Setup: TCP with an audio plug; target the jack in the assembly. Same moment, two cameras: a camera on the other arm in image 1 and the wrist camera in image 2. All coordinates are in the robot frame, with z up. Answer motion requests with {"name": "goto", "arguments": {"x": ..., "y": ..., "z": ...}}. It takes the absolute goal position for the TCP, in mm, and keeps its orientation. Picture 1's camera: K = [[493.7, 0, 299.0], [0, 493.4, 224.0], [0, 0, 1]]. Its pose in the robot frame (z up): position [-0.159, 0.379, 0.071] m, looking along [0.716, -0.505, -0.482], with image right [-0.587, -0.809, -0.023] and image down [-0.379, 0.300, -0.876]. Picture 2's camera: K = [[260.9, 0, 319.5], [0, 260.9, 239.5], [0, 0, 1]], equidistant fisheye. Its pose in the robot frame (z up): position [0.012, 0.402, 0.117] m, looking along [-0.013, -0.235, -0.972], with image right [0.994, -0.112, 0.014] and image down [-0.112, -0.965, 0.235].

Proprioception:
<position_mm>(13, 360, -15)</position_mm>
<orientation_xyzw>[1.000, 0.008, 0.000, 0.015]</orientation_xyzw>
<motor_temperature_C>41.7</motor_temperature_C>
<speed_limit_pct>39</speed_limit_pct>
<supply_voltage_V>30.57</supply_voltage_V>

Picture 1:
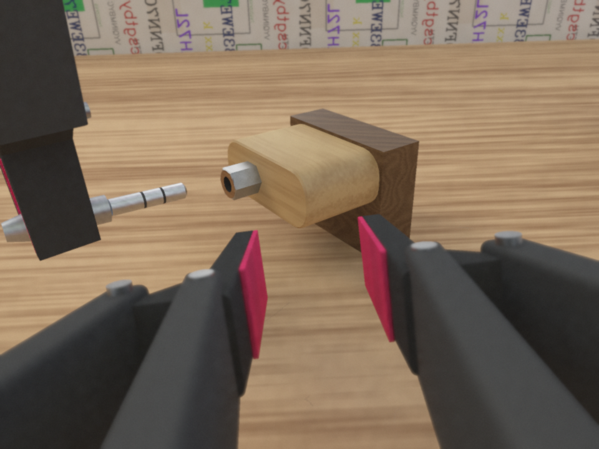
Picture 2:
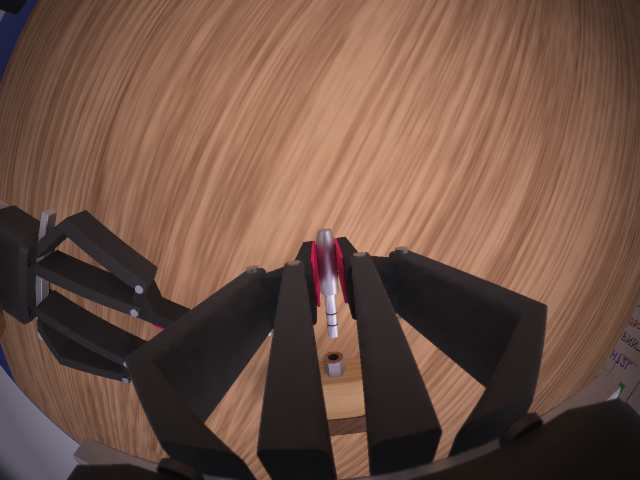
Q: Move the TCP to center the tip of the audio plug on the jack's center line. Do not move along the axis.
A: {"name": "goto", "arguments": {"x": 12, "y": 360, "z": -17}}
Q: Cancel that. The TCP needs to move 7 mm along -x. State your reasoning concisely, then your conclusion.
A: Now at (13, 360, -15)
Move by (-7, 0, 0)
x: 13 - 7 = 6
y: 360 + 0 = 360
z: -15 + 0 = -15
Final answer: {"name": "goto", "arguments": {"x": 6, "y": 360, "z": -15}}
